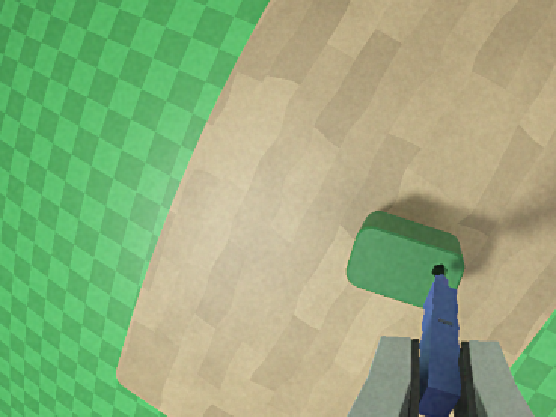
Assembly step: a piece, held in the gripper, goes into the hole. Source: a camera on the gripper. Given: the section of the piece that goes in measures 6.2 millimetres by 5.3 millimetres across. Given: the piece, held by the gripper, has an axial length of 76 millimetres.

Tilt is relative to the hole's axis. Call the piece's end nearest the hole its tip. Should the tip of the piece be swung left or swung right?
It should be swung left.
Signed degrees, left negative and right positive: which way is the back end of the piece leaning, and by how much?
-2.3°
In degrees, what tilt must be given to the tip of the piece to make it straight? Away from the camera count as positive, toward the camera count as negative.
+3.8°
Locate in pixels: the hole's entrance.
[439, 271]
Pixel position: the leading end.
[440, 280]
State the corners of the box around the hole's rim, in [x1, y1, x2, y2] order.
[431, 264, 447, 278]
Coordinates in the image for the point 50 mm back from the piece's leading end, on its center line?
[438, 349]
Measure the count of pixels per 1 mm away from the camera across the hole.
2.2
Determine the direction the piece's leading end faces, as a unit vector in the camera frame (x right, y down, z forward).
[0.11, -0.34, 0.93]
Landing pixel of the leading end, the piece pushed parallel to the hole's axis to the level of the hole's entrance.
[440, 271]
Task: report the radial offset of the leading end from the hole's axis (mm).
0.2 mm
